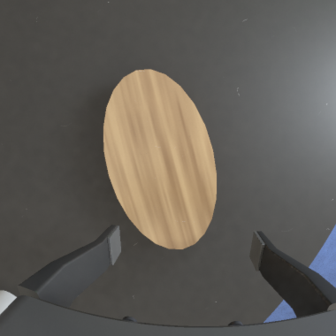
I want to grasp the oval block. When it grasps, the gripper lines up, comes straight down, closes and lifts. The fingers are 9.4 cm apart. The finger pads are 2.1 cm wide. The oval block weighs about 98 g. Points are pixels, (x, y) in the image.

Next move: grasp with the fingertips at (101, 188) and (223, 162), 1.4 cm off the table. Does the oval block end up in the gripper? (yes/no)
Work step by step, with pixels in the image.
Way in: clear.
The fingers overlap it by 0.6 cm from their tips.
Width at the pads: 7.5 cm
Once gripped, the pads press on it head-on.
Weight: about 98 g
Center of mass: (160, 161), 1.0 cm horizontally from the middle of where it's gripped
The pads can hold that.
Answer: yes
